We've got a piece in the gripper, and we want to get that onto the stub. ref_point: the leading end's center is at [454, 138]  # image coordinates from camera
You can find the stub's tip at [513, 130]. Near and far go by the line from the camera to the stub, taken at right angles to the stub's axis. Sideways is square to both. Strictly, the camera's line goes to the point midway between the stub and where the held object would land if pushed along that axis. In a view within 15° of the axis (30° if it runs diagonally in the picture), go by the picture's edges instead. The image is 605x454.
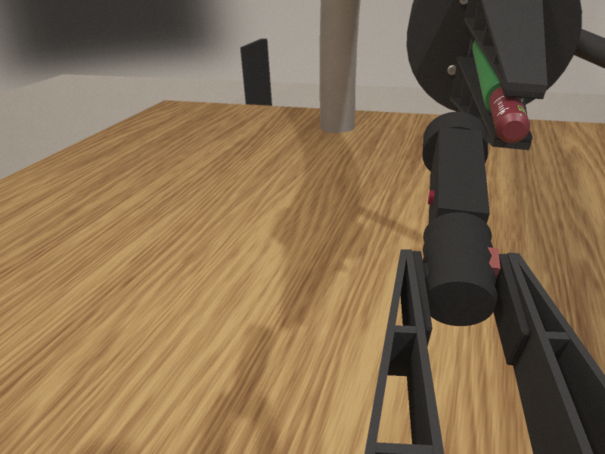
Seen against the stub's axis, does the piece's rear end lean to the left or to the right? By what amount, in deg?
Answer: Left, 3°

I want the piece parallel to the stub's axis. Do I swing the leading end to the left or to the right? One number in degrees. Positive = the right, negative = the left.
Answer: -3

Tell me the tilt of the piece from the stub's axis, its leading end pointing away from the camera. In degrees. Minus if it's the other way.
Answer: -9

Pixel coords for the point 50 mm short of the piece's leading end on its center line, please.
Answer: [457, 249]

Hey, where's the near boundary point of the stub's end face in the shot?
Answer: [512, 120]

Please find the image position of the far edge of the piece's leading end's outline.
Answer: [460, 162]

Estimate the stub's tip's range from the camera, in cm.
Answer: 17.6 cm

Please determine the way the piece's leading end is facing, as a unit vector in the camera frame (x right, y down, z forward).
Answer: [0.20, -0.67, 0.72]

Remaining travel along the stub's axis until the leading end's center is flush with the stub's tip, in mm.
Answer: 3.1 mm

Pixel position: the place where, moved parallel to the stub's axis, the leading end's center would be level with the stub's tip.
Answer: [454, 134]
